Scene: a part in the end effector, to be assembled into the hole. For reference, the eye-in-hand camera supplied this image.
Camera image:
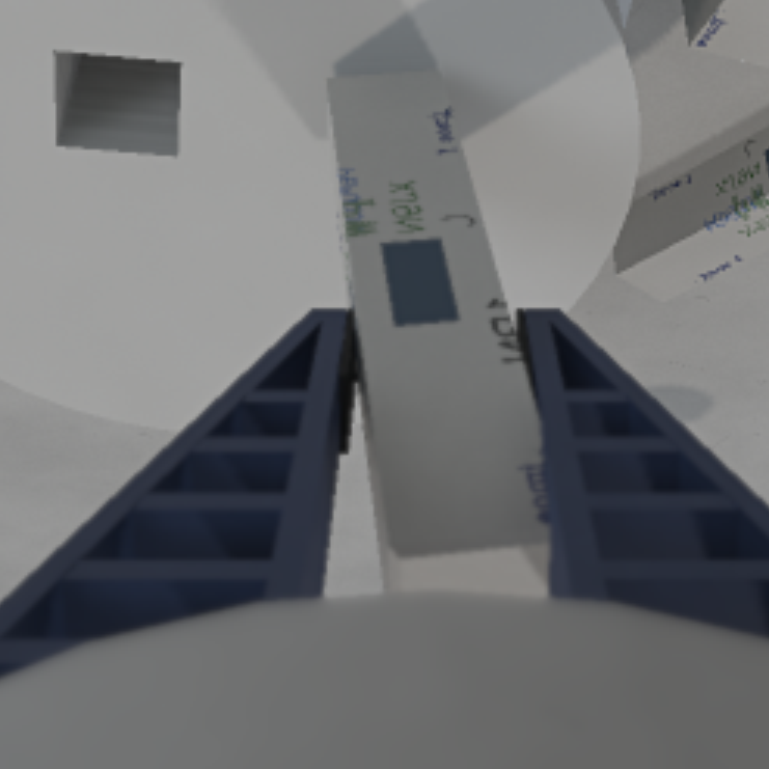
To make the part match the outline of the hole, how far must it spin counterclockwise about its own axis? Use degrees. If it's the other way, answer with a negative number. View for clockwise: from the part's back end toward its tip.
-8

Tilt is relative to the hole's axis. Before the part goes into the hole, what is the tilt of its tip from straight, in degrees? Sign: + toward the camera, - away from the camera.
-10°

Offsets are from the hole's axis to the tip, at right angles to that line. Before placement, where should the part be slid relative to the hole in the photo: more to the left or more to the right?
It should be slid more to the left.

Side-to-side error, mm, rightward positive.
35 mm

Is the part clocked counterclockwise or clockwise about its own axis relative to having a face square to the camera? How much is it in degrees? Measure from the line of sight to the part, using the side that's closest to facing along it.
clockwise, 8 deg
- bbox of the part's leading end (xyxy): [332, 72, 435, 167]
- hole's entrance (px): [117, 105]
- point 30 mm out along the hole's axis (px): [80, 265]
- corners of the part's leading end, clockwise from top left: [332, 80], [433, 72], [435, 159], [336, 167]
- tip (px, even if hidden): [384, 120]
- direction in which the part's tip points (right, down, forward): [-0.13, -0.49, 0.86]
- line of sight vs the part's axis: 30 deg

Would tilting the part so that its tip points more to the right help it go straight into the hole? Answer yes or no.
yes

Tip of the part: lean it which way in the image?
Right
